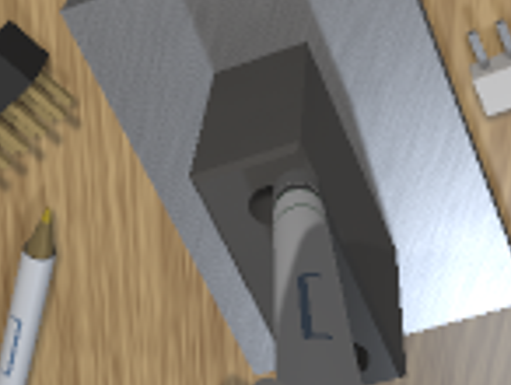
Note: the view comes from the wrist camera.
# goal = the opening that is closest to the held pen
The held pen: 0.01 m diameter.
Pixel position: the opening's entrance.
(272, 206)
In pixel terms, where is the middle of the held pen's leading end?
(296, 191)
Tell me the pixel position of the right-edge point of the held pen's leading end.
(315, 193)
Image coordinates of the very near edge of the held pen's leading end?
(297, 173)
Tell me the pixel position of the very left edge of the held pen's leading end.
(277, 190)
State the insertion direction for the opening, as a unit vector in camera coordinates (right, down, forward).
[0.04, -0.43, 0.90]
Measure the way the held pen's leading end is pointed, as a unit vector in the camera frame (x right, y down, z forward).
[-0.03, -0.07, 1.00]
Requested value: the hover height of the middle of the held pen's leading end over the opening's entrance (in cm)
0.42 cm
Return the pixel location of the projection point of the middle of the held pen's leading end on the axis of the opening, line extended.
(271, 217)
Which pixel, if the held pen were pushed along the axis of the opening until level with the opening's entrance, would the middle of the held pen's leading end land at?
(297, 180)
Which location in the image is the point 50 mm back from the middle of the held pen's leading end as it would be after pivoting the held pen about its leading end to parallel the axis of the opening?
(284, 363)
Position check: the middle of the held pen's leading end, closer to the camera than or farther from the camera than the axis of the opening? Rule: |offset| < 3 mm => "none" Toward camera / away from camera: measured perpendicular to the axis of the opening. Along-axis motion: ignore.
Closer
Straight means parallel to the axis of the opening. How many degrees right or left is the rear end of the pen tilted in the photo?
2° right.
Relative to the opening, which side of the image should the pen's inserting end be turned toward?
Right
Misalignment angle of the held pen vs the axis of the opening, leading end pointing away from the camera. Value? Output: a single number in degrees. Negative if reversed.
22
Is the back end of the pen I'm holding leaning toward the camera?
Yes.
